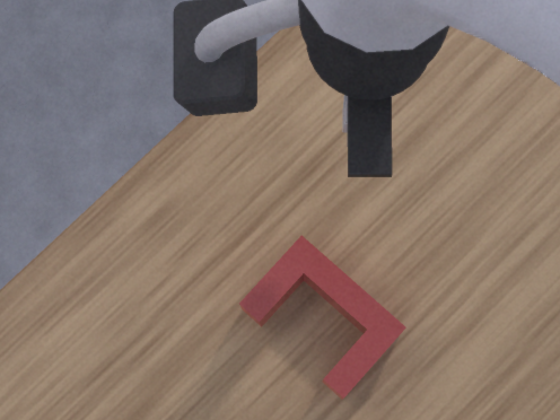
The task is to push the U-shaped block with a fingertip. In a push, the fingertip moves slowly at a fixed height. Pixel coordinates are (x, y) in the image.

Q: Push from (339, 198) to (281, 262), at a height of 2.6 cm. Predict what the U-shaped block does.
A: It slides, and turns counterclockwise by about 25° (seen from above).
